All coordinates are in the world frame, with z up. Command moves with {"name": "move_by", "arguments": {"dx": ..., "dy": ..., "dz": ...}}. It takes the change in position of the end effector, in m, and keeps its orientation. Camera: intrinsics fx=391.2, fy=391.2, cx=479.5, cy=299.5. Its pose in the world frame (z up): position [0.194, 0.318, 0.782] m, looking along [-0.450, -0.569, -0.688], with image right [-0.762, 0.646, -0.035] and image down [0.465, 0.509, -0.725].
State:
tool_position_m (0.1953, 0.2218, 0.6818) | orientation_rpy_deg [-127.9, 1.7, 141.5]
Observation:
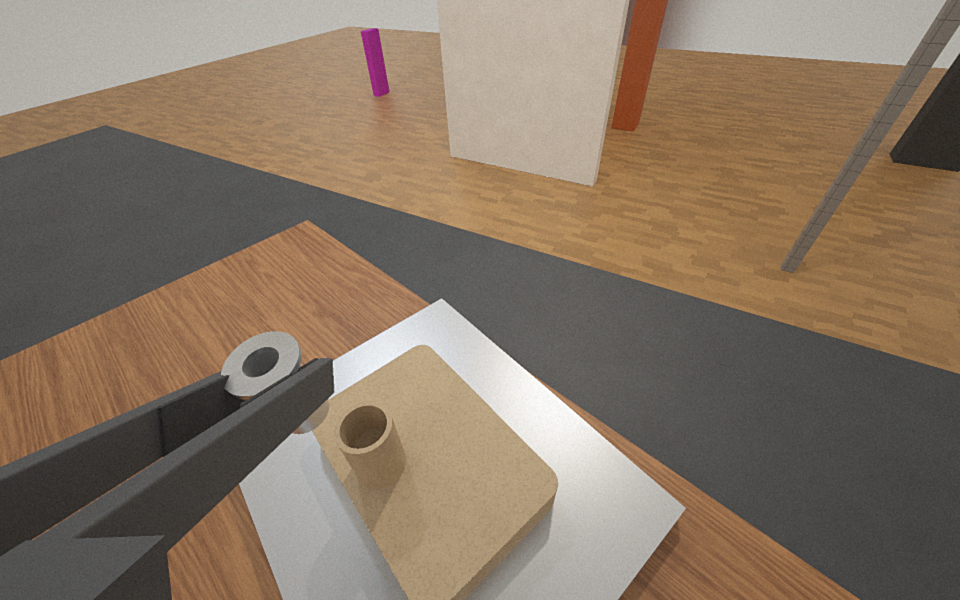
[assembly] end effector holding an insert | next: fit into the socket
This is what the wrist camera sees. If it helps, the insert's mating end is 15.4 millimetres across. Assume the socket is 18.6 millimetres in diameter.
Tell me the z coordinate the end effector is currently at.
0.6818

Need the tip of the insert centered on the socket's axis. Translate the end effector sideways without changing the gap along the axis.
{"name": "move_by", "arguments": {"dx": -0.0141, "dy": 0.0008, "dz": 0.0000}}

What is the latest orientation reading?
[-127.9, 1.7, 141.5]
